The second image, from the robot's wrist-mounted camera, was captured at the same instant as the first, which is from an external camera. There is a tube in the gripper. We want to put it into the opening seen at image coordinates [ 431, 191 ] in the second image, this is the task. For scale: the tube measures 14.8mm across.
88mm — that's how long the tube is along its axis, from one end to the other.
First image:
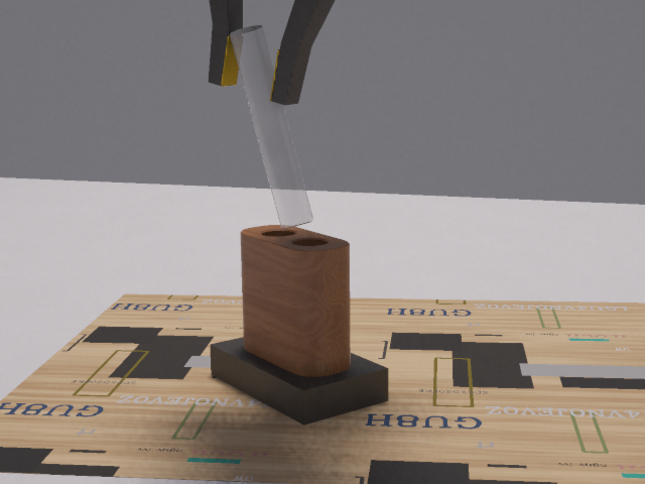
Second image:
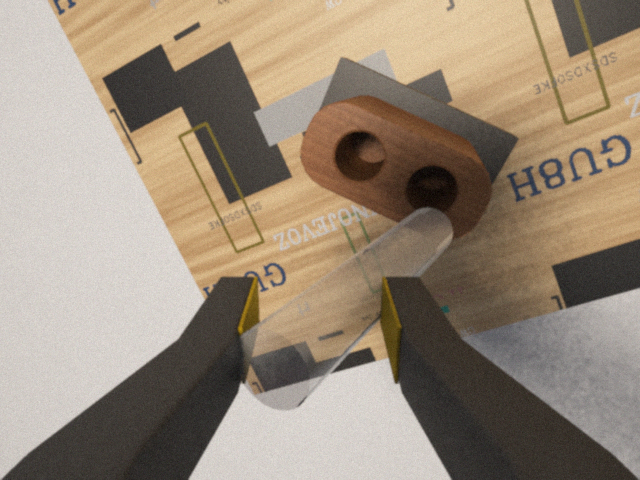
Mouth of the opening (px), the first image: (310, 241)
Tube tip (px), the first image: (297, 225)
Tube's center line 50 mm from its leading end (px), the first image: (268, 114)
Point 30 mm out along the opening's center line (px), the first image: (309, 175)
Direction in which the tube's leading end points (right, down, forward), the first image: [0.25, 0.97, 0.06]
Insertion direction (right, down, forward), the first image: [0.01, 0.98, 0.21]
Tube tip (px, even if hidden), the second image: (429, 230)
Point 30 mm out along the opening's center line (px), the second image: (431, 215)
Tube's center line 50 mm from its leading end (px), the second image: (364, 287)
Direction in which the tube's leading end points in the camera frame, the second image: [0.48, -0.28, 0.83]
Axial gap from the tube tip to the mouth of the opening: 9 mm
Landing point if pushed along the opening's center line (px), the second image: (430, 221)
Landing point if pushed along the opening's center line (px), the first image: (298, 246)

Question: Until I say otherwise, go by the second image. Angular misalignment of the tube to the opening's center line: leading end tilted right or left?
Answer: Right

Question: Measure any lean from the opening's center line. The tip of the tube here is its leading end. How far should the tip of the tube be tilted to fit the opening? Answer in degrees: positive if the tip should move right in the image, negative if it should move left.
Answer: -16°

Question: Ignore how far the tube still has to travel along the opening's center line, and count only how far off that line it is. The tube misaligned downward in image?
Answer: Yes

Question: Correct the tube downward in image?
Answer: No
